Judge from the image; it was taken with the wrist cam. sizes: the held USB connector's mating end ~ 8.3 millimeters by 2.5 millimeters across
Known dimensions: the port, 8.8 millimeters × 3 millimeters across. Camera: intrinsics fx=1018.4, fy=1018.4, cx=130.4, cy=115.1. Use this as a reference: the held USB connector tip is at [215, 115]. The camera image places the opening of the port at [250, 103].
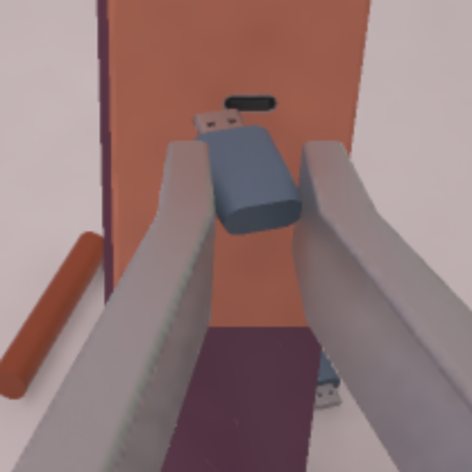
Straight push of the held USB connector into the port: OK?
Not yet. Tilt the held USB connector's back end 12 degrees to the left and 10 degrees toward the viewer, pivoting on its tip. Shift the held USB connector 6 mm to the right and 1 mm away from the viewer. Then slide it straight in.
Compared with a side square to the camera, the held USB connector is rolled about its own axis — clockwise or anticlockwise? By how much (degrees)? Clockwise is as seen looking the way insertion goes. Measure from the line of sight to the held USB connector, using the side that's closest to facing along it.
23 degrees clockwise
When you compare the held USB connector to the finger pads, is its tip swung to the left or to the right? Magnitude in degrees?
14 degrees left
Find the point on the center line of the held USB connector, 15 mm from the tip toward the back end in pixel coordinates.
[243, 175]
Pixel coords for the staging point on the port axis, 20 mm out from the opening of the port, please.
[262, 170]
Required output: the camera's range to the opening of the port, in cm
17.7 cm
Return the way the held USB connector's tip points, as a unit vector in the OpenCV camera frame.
[-0.24, -0.62, 0.74]
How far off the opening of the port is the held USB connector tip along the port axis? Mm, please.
4 mm
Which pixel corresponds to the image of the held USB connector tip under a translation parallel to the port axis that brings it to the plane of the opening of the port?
[213, 103]
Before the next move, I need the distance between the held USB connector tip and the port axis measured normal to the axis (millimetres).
6
